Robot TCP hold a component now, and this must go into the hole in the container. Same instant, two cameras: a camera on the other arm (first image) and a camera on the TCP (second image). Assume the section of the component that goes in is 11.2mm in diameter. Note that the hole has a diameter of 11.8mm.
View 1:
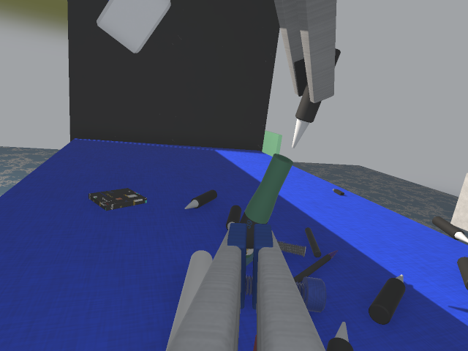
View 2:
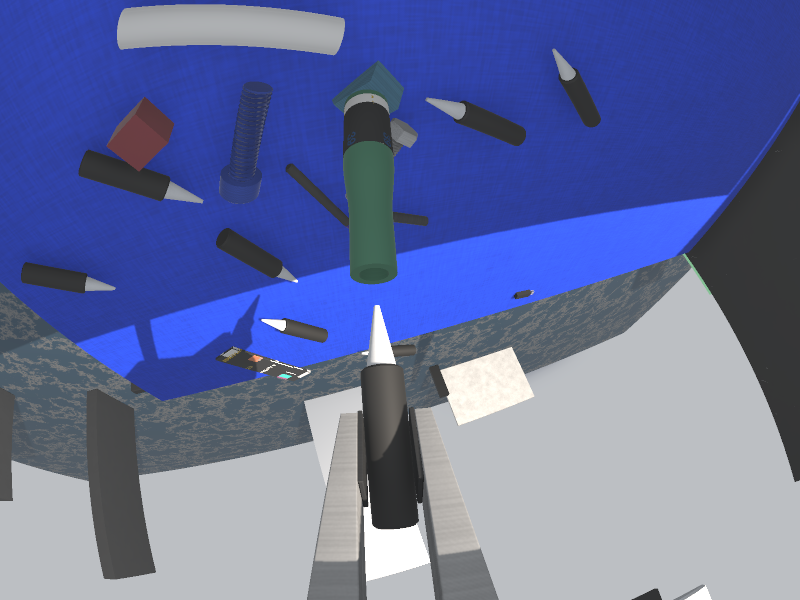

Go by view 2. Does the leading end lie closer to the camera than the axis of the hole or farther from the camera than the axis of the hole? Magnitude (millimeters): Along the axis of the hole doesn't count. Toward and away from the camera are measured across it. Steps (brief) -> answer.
View 2: leading end at (376, 306), hole at (373, 274)
View 1: leading end at (293, 147), hole at (283, 158)
Let g be the gap along the axis, d the offset away from view 2's camera, and s the offset to the right in view 2
s ≈ 0.4 mm
In view 2 it looks 12.4 mm out along the axis: 0.9 g + 0.43 d = 12.4
In view 1 it looks 3.5 mm across the axis (right is positive): 0.81 d - 0.58 s = 3.5
Solving: g = 11.6 mm, d = 4.6 mm
So: Farther, 4.6 mm
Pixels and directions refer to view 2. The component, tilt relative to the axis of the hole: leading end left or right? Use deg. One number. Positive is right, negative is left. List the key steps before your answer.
Leading end at (376, 306)
50 mm back along its center line: (387, 436)
If it were straight, that would be at (385, 437)
The difference has a component of 2.2 px right
At about 2.84 px/mm, that's 2.2 / 2.84 = 0.8 mm
Its tail end leans asin(0.8 / 50) = 1° that way, so its leading end points left
So: -1
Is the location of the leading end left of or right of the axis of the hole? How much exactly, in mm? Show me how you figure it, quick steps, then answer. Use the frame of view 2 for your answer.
Leading end at (376, 306), hole at (373, 274)
Gap along the axis ≈ 11.6 mm
Pushed straight in, it lands at (375, 279)
Its miss has a component of 0.9 px right
Scale that way ≈ 2.52 px/mm
Offset = 0.9 / 2.52 = 0.4 mm
So: Right, 0.4 mm
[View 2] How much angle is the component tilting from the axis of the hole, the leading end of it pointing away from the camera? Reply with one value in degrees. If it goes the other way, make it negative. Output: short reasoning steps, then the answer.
If it were straight, the component would be seen about 69° from end-on
It's seen about 64° from end-on
Its tail end leans 69 - 64 = 5° closer to the camera, so its leading end points farther from the camera
So: 5
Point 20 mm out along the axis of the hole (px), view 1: (293, 137)
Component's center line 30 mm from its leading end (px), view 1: (305, 114)
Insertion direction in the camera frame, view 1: [-0.35, 0.86, 0.37]
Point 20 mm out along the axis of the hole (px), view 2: (376, 323)
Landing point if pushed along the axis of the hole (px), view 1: (287, 159)
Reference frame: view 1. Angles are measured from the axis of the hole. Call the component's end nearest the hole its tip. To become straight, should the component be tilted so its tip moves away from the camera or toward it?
It should be tilted so its tip moves toward the camera.
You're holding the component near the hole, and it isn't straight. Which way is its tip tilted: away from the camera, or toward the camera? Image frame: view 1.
away
